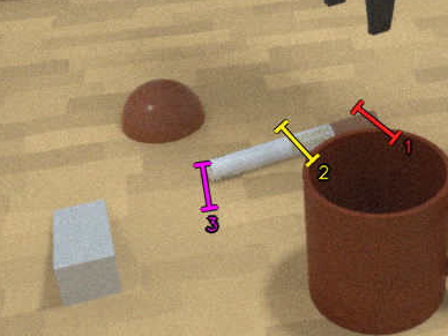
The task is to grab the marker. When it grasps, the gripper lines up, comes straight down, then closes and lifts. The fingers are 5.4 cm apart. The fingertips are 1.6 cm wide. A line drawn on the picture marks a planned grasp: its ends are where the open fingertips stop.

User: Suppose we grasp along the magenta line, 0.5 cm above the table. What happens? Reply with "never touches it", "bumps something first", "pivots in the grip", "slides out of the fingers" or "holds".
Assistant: slides out of the fingers
